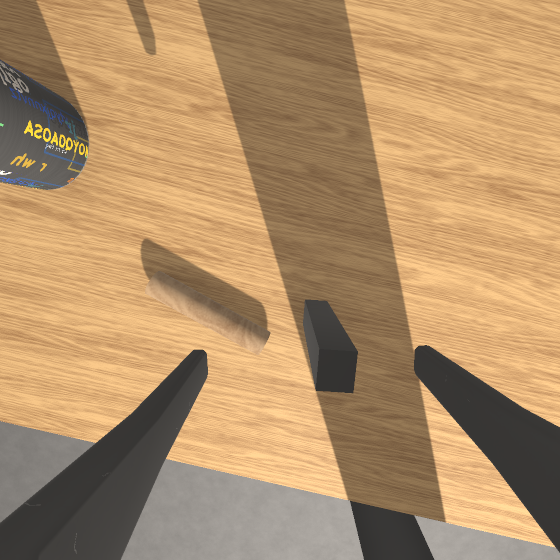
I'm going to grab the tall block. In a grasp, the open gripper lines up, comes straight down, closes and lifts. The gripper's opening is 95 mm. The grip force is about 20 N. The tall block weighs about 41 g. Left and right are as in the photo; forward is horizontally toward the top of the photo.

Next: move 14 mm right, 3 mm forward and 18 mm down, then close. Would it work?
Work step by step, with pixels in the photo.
Open fingertips: [243, 343] and [428, 339]
Their height above the table: 103 mm
Way in: clear.
The fingers overlap it by 10 mm from their tips.
Width at the pads: 18 mm
Once gripped, the pads press on it head-on.
Weight: about 41 g
Center of mass: [322, 334], 9 mm horizontally from the middle of where it's gripped
The pads can hold that.
Answer: Yes
